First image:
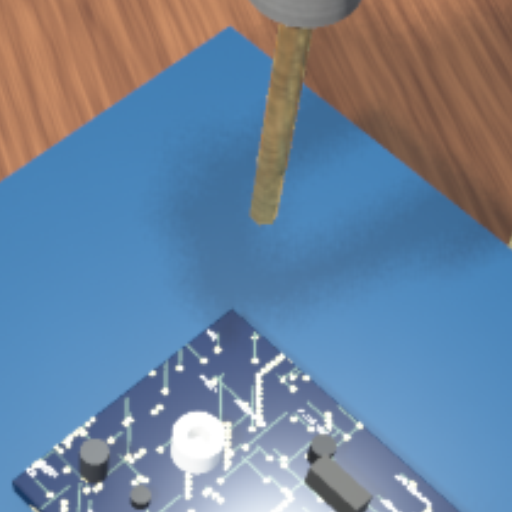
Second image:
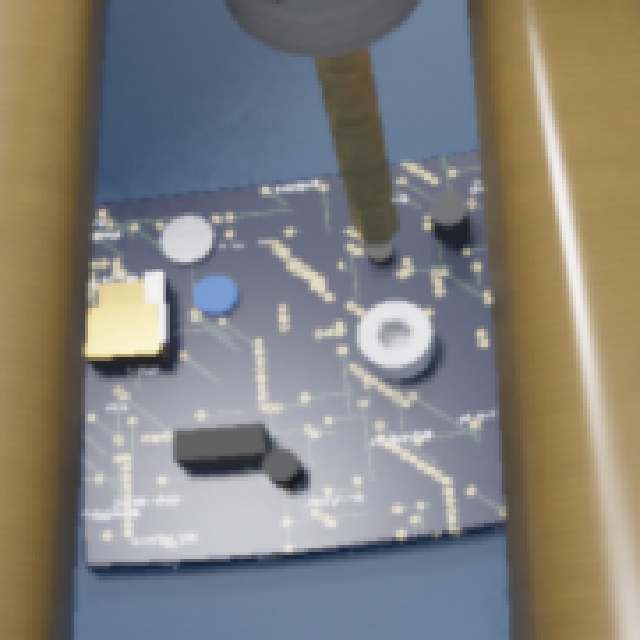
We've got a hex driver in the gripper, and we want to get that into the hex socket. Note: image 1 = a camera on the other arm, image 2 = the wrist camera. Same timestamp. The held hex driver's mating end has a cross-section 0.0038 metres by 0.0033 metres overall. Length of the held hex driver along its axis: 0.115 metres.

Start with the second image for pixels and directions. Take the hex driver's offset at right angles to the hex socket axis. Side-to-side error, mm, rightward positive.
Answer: 1.0 mm
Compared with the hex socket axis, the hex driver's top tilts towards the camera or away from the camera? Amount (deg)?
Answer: 0°
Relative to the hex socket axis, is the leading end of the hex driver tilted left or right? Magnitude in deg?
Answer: Left, 1°
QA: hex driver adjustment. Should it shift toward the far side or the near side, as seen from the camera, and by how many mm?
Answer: Far side, 8.0 mm
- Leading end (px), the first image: (263, 215)
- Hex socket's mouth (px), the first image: (198, 435)
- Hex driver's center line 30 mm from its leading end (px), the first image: (292, 48)
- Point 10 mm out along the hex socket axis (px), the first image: (204, 404)
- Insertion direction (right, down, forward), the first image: [-0.04, 0.47, 0.88]
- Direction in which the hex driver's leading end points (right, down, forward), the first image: [-0.02, 0.48, 0.88]
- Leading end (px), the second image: (376, 229)
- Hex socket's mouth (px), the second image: (394, 333)
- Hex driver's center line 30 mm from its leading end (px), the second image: (340, 49)
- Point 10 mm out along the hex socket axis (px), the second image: (386, 305)
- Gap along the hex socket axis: 49.0 mm
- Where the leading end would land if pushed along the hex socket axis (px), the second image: (418, 391)
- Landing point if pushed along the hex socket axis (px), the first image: (225, 399)
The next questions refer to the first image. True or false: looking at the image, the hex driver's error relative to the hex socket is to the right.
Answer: True
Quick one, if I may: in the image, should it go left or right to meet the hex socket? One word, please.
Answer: left
